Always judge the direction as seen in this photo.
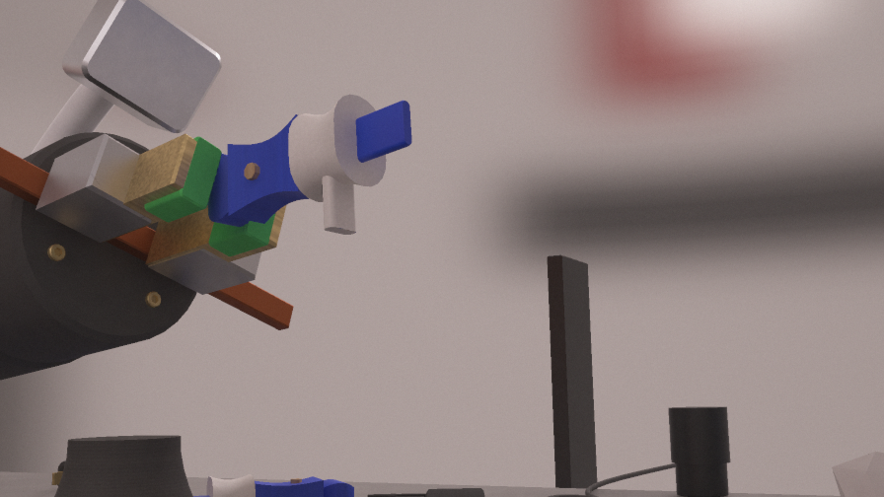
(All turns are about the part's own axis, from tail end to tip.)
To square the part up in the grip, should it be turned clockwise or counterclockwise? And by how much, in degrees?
Clockwise, 18 deg

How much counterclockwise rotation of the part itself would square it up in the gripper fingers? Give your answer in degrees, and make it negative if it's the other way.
-18

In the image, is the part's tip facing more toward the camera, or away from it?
Toward
